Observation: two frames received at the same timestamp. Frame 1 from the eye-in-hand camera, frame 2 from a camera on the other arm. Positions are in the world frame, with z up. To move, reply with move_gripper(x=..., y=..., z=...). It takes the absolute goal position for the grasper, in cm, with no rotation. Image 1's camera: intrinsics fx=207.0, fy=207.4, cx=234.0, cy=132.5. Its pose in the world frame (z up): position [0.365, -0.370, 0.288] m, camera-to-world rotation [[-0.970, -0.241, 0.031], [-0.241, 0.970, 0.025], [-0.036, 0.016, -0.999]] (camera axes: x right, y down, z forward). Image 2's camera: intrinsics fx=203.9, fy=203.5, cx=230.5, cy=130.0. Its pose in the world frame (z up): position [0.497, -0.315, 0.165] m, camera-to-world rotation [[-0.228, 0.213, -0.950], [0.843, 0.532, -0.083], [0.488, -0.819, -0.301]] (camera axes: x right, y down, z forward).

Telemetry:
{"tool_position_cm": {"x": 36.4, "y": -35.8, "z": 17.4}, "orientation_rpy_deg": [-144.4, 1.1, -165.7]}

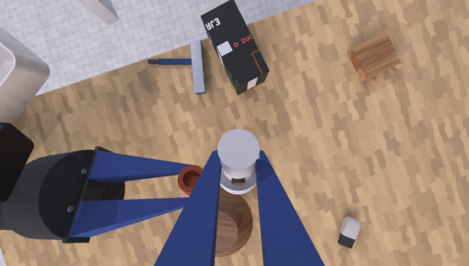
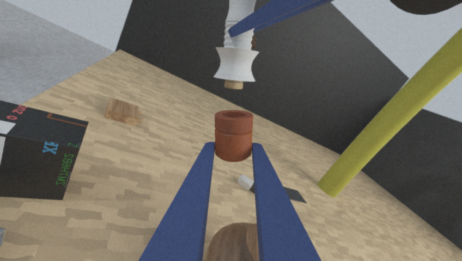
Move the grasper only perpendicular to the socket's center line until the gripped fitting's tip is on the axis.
move_gripper(x=39.6, y=-35.0, z=17.5)
